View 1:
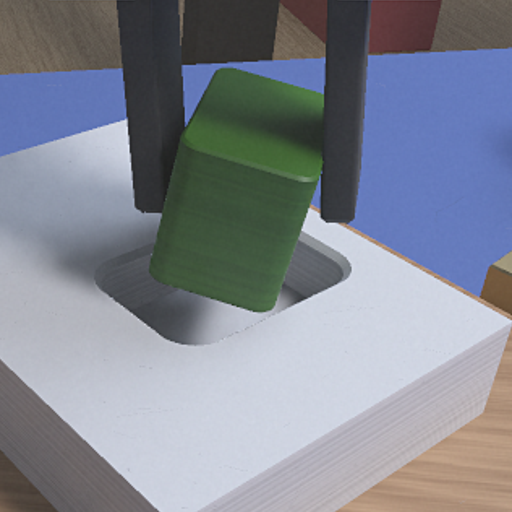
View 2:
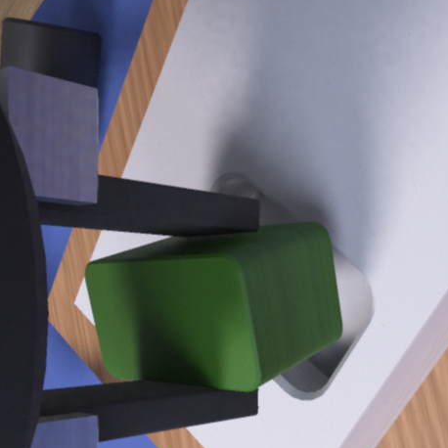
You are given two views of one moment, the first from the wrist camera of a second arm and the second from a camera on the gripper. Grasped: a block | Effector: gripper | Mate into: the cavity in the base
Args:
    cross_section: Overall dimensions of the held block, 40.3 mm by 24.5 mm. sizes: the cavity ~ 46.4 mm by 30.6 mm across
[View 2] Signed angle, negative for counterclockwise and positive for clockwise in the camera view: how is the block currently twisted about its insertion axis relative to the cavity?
-37°
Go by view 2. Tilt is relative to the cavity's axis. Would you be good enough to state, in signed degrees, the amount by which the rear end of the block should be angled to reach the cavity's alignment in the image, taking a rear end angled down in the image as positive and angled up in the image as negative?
-9°
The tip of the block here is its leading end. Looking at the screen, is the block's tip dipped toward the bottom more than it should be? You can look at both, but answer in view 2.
No
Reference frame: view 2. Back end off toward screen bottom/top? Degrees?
Toward screen bottom, 9°
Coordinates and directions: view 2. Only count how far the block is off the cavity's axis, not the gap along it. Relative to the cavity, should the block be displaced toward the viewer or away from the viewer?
Away from the viewer
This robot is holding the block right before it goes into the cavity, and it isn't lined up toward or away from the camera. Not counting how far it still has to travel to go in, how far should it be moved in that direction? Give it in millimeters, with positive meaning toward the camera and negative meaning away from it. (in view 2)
-1.1 mm
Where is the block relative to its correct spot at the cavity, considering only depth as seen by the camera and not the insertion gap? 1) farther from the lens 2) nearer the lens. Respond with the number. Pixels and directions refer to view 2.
2
